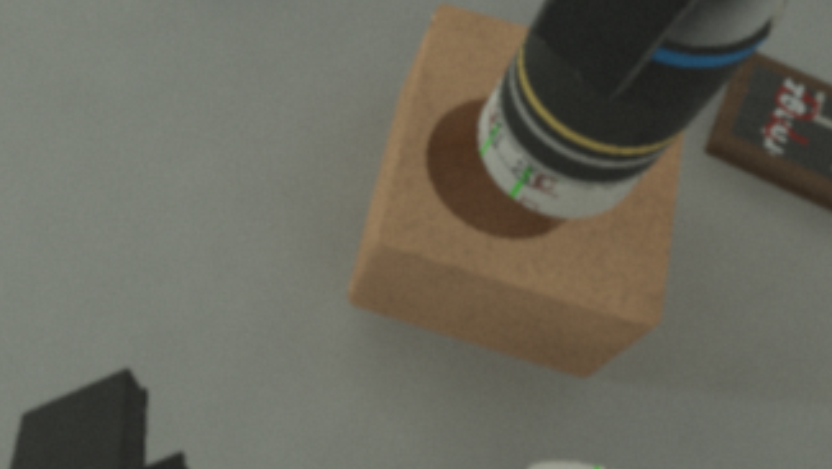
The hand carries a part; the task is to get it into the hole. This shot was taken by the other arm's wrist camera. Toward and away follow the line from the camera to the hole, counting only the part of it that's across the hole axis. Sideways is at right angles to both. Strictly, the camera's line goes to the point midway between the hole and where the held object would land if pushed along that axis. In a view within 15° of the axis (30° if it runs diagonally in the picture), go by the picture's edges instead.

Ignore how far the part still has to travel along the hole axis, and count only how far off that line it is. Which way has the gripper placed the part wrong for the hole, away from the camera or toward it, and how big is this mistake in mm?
Toward the camera, 1 mm.
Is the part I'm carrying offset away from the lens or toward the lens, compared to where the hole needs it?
It's offset toward the lens.
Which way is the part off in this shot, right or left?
It's off to the right.
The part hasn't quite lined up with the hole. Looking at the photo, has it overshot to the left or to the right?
It has overshot to the right.
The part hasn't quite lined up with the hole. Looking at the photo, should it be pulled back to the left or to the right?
It should be pulled back to the left.
